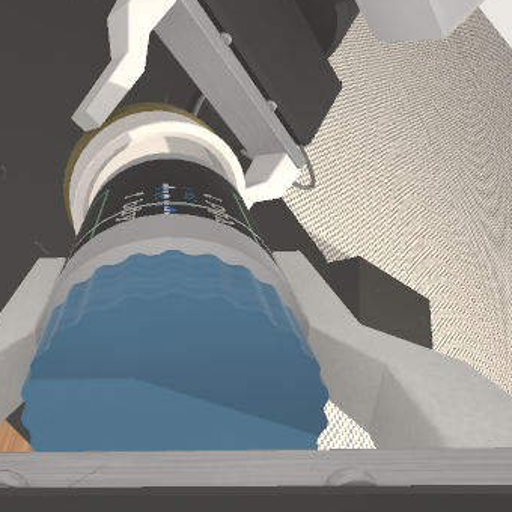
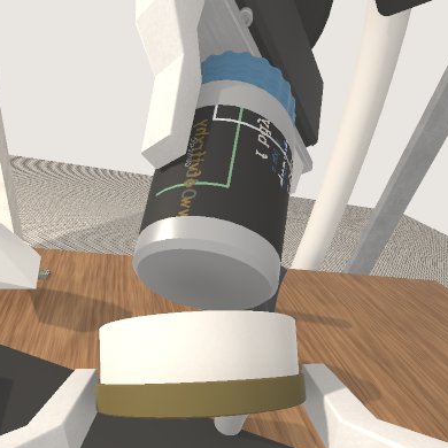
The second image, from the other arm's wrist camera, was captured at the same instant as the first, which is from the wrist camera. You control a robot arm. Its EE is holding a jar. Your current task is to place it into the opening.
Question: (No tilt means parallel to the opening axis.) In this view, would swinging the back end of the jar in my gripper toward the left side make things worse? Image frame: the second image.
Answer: No
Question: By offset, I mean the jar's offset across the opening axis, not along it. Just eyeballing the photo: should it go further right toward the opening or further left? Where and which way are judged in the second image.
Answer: It should go further left.
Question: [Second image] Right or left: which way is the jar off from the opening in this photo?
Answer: It's off to the right.
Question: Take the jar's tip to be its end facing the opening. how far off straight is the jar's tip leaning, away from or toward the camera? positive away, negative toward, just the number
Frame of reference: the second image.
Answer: -10°
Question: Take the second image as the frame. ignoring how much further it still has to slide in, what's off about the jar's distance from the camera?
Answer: it's too far
